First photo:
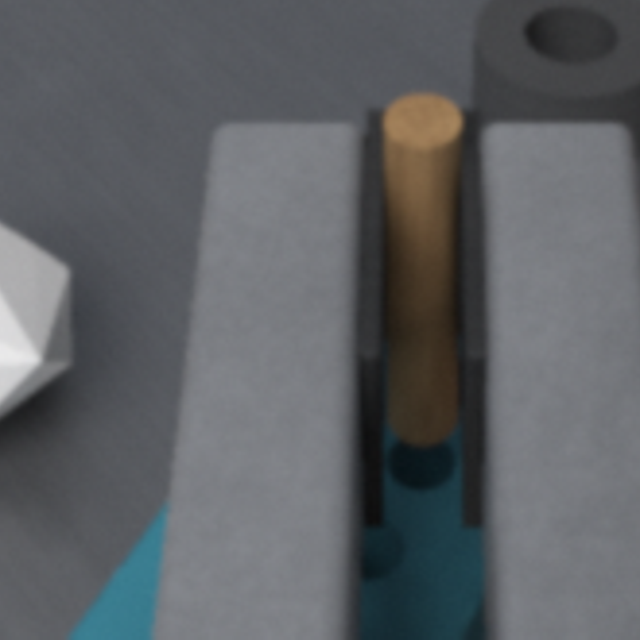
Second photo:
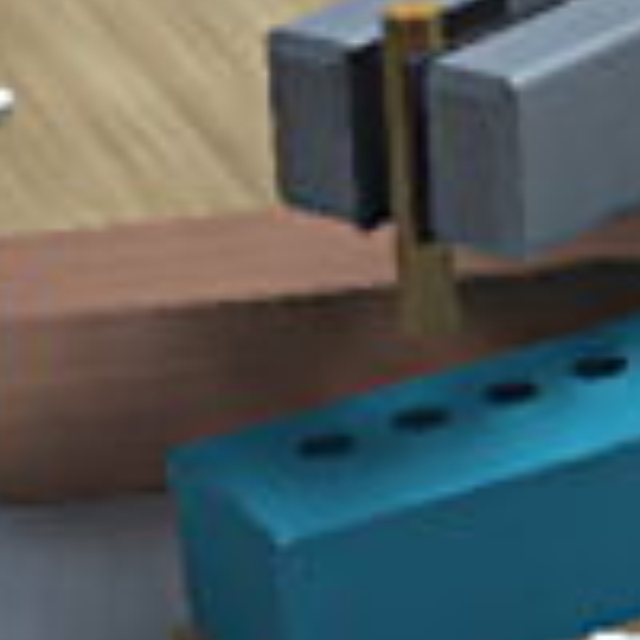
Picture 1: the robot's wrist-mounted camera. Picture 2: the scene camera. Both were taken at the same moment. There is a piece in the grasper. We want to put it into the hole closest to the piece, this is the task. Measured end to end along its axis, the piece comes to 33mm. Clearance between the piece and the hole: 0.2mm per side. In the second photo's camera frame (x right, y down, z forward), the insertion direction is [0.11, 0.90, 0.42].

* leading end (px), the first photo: (422, 416)
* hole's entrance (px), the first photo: (420, 462)
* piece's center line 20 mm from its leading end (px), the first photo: (422, 246)
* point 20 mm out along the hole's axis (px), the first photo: (426, 289)
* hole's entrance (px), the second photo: (419, 419)
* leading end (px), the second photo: (428, 328)
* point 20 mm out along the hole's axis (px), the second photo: (396, 232)
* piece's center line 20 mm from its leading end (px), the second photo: (416, 136)
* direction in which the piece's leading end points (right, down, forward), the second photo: [0.05, 0.92, 0.39]
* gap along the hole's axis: 8.7 mm
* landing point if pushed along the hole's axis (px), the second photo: (438, 408)
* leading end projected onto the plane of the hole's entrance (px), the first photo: (420, 489)

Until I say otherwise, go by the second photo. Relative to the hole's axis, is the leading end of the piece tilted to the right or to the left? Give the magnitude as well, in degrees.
3° left

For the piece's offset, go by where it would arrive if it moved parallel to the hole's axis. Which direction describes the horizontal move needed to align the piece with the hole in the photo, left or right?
Left

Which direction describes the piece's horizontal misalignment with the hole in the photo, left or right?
Right

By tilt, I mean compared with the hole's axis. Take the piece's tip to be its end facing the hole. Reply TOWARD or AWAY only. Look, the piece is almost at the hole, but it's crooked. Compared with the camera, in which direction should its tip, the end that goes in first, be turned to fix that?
AWAY

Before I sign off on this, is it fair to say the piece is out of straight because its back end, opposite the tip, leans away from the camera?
Yes

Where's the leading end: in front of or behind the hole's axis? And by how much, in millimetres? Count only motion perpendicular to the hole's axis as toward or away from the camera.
2.1 mm behind

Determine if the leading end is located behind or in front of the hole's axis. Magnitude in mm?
2.1 mm behind
